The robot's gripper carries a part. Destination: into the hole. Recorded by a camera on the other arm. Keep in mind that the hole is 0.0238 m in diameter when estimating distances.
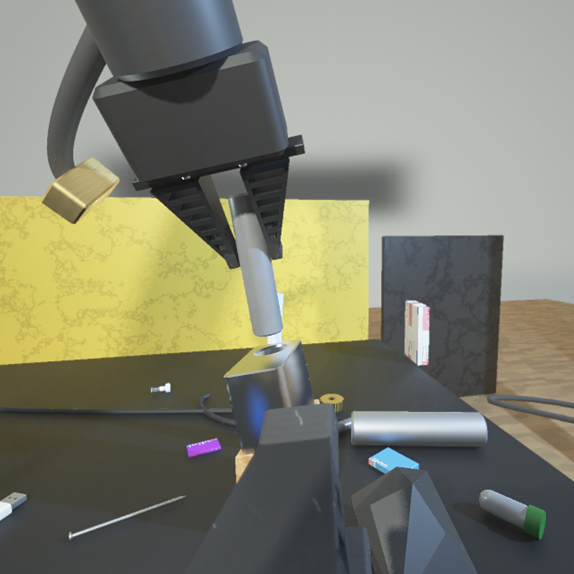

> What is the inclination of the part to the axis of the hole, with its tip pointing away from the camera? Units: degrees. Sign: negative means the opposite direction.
4
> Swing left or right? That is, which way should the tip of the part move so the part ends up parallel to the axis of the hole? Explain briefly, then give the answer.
Tip at (268, 332)
50 mm back along its center line: (257, 269)
If it were straight, that would be at (254, 269)
The difference has a component of 2.8 px right
At about 1.35 px/mm, that's 2.8 / 1.35 = 2.1 mm
Its rear end leans asin(2.1 / 50) = 2° that way, so its tip points left
So: Right
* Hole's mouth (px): (271, 349)
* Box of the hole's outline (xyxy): [256, 344, 286, 355]
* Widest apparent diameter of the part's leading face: 26 px
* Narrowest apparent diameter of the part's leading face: 6 px
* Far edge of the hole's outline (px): (270, 346)
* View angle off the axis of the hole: 77°
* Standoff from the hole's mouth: 12.4 mm
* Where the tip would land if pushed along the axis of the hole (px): (272, 348)
